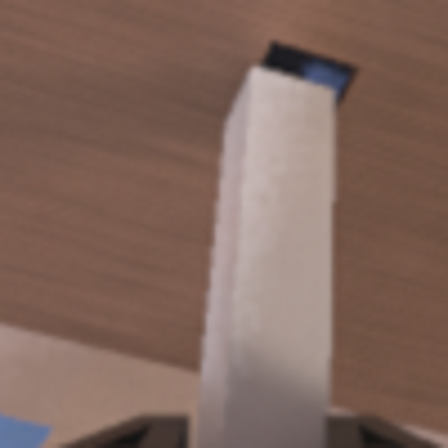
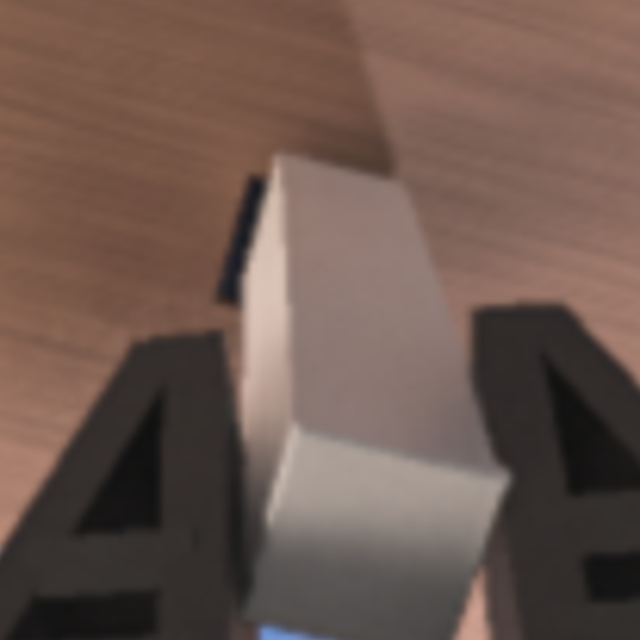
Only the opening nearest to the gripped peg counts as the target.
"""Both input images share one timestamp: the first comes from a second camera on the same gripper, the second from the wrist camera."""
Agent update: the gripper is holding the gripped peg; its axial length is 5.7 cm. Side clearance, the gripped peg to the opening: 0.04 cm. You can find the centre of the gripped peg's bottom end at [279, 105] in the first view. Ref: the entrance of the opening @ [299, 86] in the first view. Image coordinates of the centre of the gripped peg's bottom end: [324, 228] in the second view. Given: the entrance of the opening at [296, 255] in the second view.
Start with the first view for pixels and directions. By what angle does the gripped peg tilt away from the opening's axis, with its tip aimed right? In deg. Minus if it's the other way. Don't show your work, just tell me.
-1
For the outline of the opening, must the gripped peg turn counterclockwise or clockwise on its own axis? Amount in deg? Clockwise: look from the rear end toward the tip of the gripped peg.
clockwise, 1 deg
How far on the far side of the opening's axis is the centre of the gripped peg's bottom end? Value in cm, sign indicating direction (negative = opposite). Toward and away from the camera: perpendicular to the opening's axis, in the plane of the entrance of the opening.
0.21
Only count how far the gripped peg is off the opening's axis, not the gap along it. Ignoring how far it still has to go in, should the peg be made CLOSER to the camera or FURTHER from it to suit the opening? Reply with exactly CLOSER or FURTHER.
CLOSER
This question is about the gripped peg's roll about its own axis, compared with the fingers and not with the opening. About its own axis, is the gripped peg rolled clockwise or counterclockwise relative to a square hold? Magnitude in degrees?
clockwise, 20 deg
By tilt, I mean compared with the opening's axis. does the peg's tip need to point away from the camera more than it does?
yes
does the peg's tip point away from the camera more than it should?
no
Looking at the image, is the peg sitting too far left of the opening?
Yes
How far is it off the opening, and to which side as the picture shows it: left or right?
2.0 mm to the left
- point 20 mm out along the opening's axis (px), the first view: [291, 230]
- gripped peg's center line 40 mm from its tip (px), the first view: [259, 445]
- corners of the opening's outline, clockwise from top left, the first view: [271, 39], [360, 67], [326, 130], [240, 104]
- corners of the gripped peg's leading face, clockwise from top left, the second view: [279, 151], [403, 183], [368, 303], [246, 273]
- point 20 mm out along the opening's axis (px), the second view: [306, 345]
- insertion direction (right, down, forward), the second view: [0.01, -0.37, 0.93]
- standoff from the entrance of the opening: 0.09 cm
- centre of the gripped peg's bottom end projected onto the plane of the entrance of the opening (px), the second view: [323, 225]
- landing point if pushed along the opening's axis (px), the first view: [279, 99]
